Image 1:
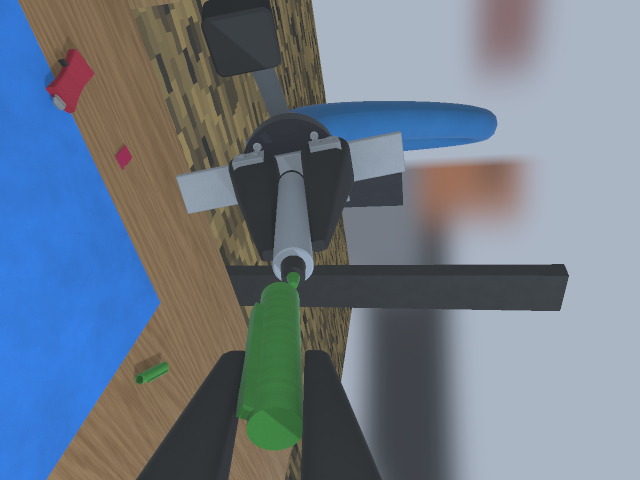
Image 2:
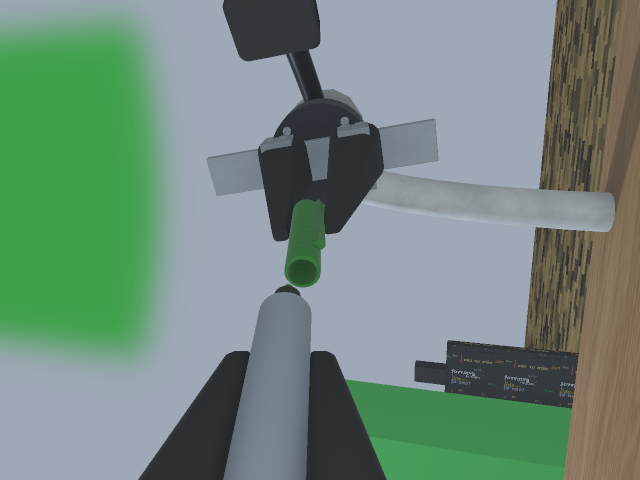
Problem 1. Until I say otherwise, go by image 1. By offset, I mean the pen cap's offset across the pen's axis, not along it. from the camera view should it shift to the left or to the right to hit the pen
to the right
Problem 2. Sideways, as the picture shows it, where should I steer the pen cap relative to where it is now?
Further right
